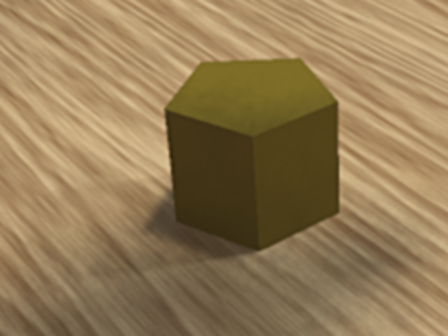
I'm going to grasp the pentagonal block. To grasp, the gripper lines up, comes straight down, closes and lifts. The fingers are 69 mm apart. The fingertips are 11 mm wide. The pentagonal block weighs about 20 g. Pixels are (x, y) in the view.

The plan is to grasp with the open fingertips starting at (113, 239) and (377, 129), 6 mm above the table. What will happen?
It's held firmly, and lifts cleanly.
